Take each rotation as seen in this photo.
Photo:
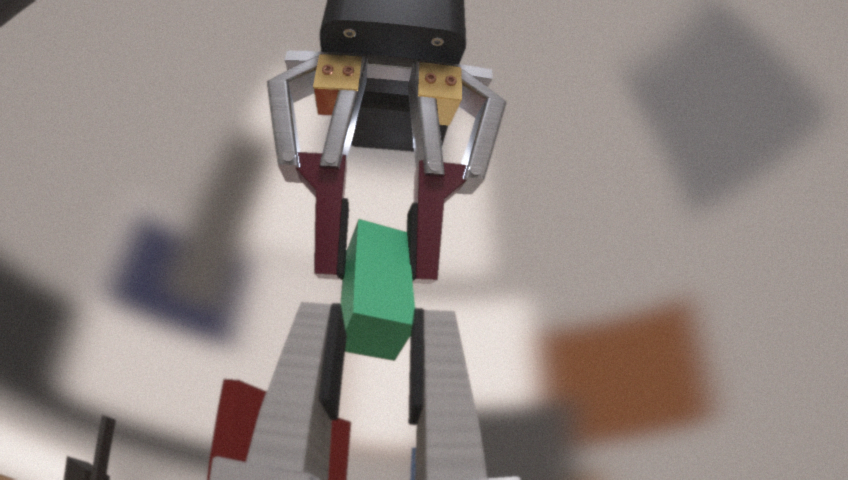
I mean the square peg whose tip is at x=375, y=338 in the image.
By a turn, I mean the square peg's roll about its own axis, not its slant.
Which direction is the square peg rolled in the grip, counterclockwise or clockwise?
clockwise
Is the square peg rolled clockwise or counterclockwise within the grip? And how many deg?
14.8° clockwise
